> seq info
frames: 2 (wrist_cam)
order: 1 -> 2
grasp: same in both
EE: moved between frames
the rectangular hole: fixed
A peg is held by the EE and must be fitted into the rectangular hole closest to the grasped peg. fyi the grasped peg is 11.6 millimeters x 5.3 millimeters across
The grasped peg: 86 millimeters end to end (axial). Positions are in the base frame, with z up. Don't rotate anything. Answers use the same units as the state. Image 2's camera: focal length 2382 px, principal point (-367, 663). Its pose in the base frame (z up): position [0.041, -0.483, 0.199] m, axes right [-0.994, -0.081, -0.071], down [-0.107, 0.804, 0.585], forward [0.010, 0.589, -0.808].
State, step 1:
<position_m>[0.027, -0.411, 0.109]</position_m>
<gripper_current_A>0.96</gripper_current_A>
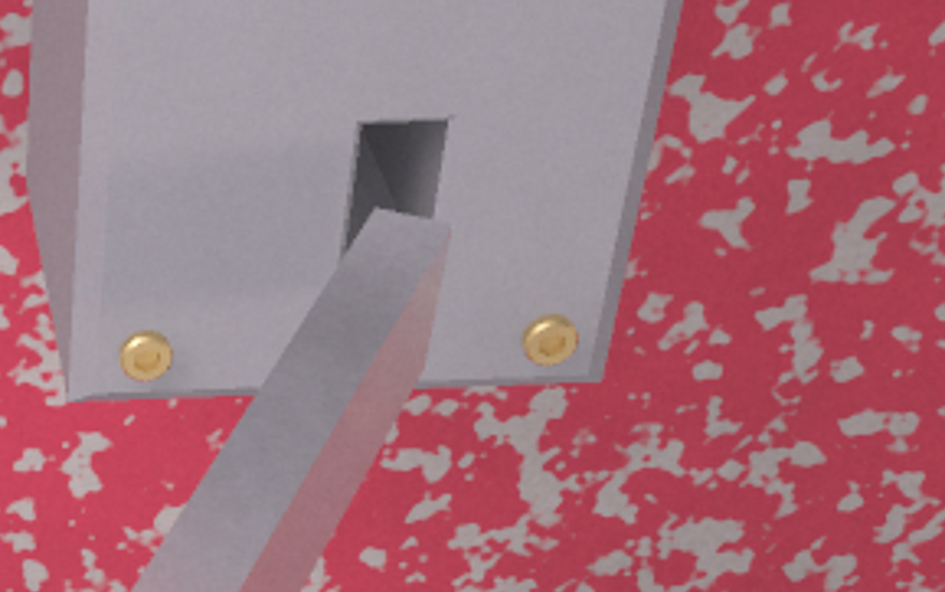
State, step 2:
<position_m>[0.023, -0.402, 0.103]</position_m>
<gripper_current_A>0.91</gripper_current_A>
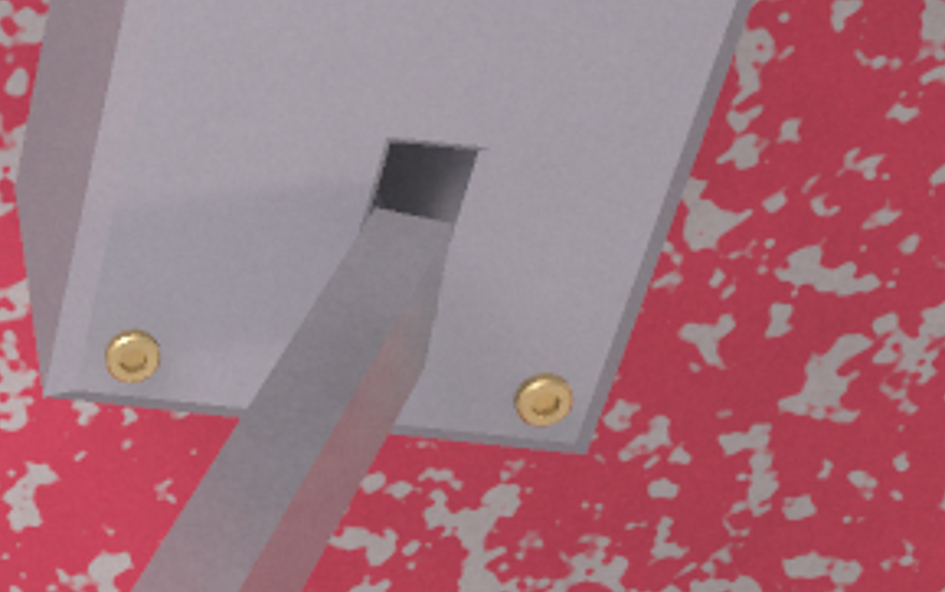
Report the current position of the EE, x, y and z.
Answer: [0.023, -0.402, 0.103]
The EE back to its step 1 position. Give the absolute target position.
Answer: [0.027, -0.411, 0.109]
